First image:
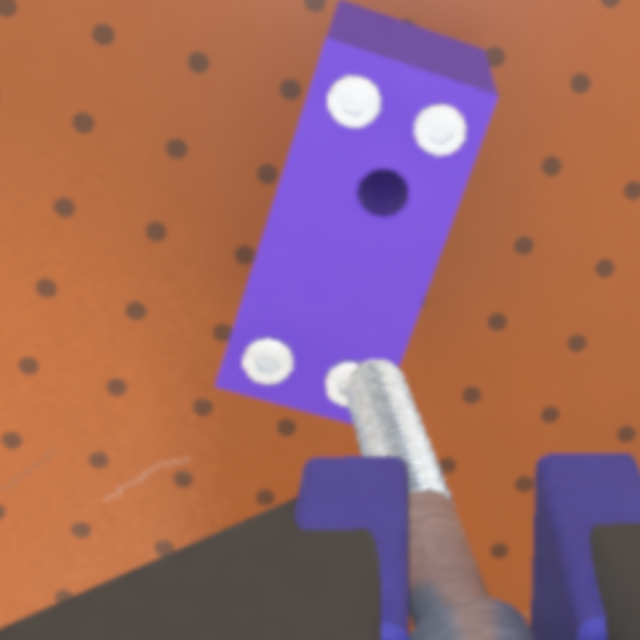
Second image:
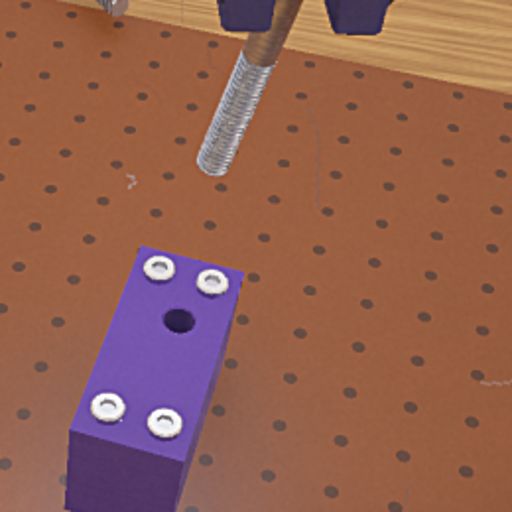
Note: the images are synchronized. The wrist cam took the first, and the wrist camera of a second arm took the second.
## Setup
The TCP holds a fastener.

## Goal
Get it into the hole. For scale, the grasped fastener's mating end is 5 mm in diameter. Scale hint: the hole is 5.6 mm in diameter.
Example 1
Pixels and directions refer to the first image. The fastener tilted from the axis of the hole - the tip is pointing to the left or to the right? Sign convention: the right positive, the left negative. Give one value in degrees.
-11
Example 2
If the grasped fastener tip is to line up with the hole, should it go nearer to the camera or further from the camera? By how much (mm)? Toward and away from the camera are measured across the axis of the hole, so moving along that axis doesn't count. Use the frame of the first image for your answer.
3.6 mm nearer
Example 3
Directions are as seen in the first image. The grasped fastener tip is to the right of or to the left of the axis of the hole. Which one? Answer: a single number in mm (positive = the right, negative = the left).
0.3
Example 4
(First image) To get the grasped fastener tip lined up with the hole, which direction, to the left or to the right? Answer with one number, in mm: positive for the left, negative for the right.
0.3
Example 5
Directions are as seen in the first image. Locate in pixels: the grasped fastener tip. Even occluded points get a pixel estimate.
(374, 385)
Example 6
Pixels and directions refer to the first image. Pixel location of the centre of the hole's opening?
(383, 194)
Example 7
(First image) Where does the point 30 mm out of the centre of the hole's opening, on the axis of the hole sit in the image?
(376, 300)
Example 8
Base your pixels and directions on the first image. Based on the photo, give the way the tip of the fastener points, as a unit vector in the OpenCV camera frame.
[-0.28, -0.33, 0.90]
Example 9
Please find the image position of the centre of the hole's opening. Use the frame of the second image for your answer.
(179, 319)
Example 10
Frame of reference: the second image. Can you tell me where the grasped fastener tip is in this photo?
(211, 165)
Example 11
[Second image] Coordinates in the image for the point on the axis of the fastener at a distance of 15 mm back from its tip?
(246, 83)
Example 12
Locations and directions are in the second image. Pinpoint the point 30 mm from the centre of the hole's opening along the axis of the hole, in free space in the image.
(201, 194)
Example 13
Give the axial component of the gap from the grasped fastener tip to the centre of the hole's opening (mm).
39.3
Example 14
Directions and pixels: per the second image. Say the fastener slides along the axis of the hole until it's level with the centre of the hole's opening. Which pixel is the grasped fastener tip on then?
(180, 335)
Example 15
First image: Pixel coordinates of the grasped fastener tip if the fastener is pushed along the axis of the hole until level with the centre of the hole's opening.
(383, 224)
